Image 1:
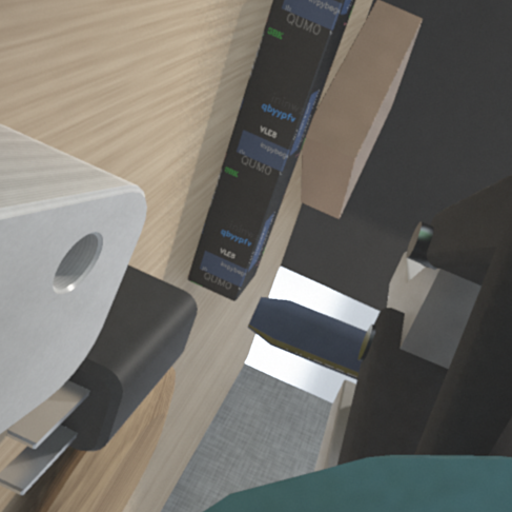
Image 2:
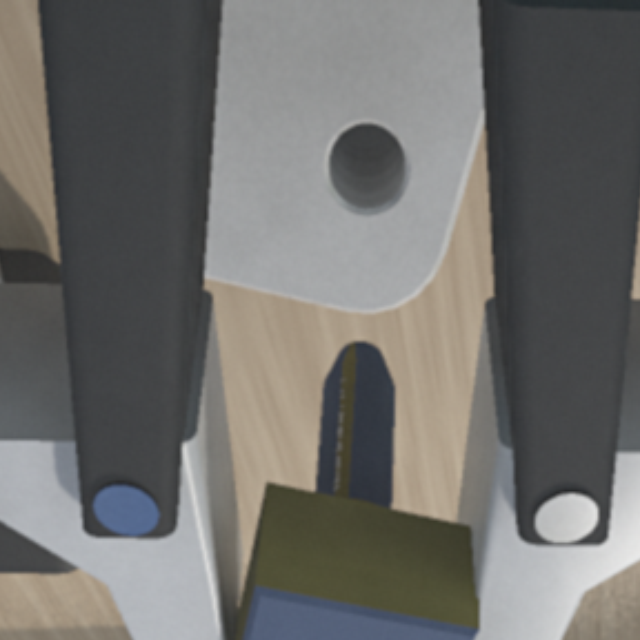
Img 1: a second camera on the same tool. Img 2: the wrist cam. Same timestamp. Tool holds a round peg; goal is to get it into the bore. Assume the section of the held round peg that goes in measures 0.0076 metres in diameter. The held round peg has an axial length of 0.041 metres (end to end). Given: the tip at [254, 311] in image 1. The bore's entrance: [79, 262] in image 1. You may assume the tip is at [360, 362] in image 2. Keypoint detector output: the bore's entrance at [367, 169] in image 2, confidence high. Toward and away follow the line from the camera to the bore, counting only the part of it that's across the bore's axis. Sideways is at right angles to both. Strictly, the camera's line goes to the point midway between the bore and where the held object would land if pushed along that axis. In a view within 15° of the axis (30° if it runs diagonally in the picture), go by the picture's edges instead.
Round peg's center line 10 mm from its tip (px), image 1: [310, 334]
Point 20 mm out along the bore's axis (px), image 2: [368, 261]
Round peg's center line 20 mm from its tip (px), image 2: [353, 502]
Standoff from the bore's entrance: 26.2 mm
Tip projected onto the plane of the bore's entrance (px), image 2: [360, 235]
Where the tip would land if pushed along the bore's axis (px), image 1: [110, 246]
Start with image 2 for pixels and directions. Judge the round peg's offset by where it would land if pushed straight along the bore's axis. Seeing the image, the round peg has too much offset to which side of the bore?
The left
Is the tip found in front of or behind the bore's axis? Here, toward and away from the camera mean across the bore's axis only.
Behind
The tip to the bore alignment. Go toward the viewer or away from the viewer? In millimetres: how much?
7.2 mm toward
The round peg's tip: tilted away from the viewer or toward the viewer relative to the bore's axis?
Toward
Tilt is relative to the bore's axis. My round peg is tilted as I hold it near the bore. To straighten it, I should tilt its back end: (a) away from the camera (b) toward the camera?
b
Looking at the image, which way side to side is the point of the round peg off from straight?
Right
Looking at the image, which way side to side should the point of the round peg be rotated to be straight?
Left
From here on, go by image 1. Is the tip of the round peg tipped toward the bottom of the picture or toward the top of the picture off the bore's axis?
Down
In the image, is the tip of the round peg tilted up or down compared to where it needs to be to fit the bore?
down
